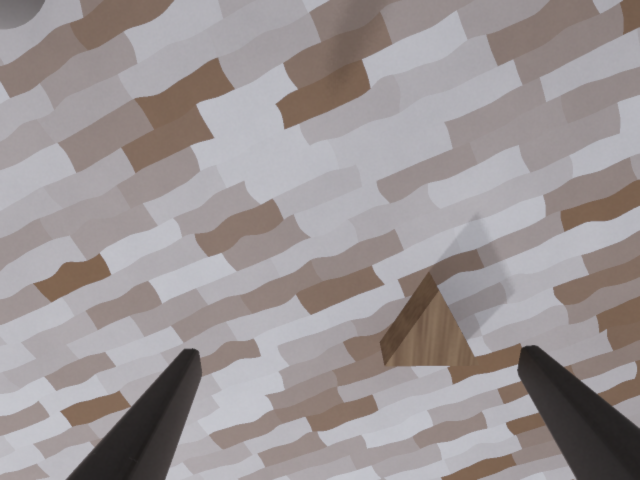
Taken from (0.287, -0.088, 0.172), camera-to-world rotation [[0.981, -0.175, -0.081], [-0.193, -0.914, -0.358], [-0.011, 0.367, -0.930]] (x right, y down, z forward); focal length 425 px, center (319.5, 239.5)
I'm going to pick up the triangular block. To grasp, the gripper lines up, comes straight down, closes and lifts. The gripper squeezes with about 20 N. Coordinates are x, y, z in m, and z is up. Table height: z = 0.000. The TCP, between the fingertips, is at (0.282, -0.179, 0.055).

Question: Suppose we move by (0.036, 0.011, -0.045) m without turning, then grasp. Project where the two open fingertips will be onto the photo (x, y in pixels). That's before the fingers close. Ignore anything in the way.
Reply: (306, 260) and (562, 256)

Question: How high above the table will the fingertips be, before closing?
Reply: 0.010 m

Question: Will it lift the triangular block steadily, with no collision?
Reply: No.

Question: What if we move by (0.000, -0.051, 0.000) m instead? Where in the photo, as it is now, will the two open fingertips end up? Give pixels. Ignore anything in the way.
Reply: (240, 471) and (522, 470)

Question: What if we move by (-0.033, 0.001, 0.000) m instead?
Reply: (106, 373) and (418, 371)
